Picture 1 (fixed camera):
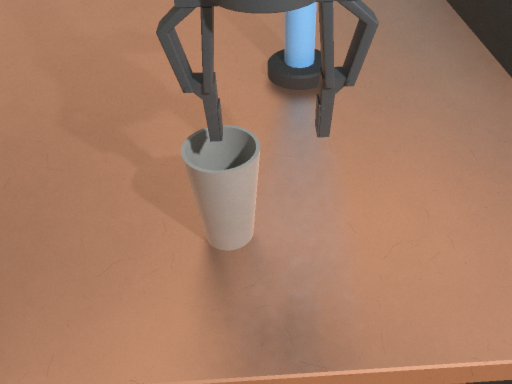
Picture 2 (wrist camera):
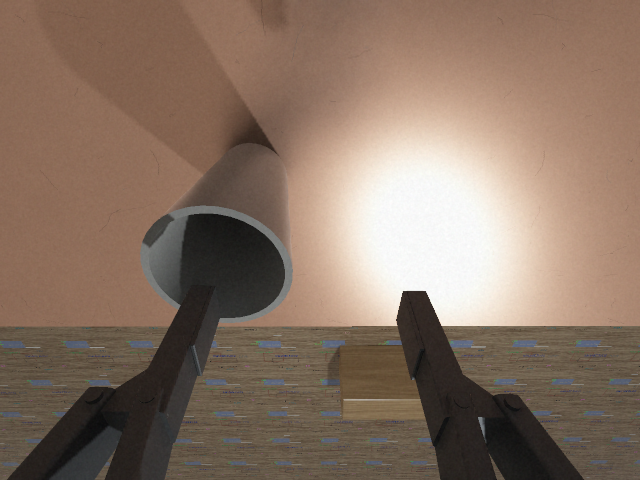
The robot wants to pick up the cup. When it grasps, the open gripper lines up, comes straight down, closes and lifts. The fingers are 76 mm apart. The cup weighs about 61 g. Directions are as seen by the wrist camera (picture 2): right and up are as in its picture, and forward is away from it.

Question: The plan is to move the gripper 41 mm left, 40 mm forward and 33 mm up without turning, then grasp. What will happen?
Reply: It's held firmly, and lifts cleanly.

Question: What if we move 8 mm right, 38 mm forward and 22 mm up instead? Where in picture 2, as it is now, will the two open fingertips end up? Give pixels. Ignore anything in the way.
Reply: [254, 247] and [397, 251]

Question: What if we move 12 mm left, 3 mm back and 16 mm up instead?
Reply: [187, 262] and [372, 267]

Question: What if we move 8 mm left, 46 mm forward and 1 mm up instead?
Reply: [228, 284] and [366, 288]

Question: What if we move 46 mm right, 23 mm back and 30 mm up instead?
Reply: [330, 228] and [542, 234]
